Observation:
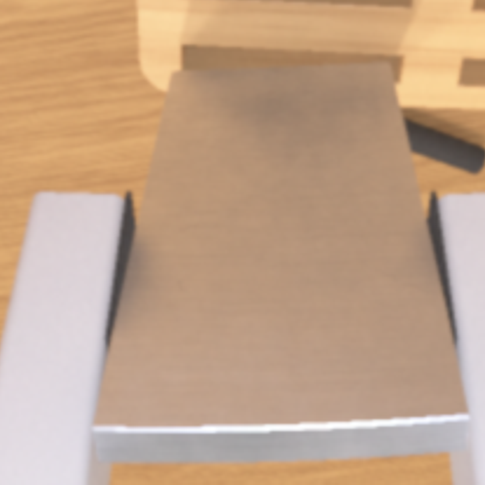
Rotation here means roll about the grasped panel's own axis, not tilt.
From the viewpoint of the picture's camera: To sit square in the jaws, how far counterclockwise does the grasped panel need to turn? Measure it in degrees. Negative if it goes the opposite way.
-3
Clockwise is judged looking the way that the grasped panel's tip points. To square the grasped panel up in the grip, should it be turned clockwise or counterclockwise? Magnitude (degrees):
3 degrees clockwise
